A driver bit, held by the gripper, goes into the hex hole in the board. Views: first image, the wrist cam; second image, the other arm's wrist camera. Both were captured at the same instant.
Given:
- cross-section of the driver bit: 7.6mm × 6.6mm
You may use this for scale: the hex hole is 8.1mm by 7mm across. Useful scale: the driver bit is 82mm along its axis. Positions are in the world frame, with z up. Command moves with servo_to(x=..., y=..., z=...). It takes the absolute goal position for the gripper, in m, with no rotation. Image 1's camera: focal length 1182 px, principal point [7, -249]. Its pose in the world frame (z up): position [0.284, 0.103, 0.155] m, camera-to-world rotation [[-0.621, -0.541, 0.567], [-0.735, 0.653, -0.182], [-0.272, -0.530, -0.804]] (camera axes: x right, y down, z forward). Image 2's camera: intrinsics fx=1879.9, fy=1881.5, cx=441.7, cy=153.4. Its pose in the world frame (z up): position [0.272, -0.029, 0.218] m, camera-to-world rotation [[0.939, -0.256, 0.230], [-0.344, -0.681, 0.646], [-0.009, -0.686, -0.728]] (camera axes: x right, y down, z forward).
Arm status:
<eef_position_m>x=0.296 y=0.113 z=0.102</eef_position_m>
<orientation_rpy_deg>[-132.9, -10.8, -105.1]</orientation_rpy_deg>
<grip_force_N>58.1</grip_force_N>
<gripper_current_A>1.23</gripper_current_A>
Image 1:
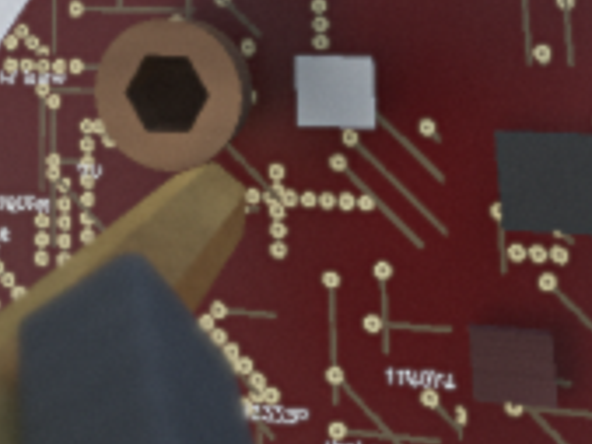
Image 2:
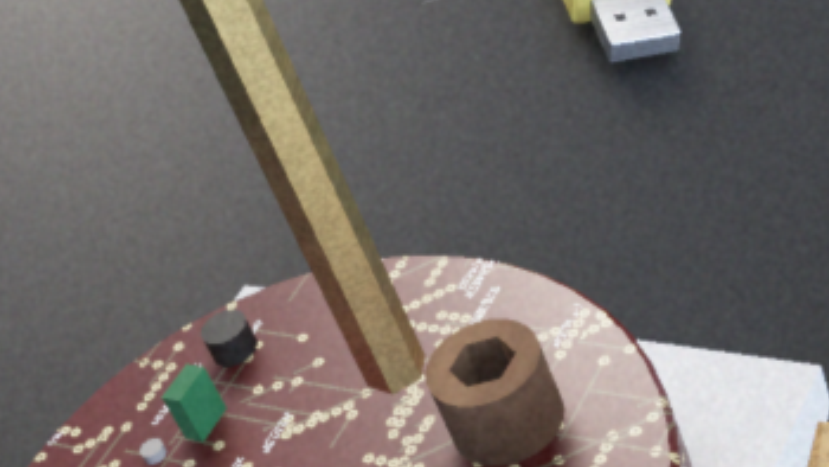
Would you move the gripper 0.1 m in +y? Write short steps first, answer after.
Now at x=0.296 y=0.113 z=0.102
Move by x=0.000 y=0.100 z=0.000
x: 0.296 + 0.000 = 0.296
y: 0.113 + 0.100 = 0.213
z: 0.102 + 0.000 = 0.102
So: servo_to(x=0.296, y=0.213, z=0.102)

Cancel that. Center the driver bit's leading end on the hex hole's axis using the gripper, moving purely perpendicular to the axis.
servo_to(x=0.305, y=0.109, z=0.105)

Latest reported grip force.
58.1 N
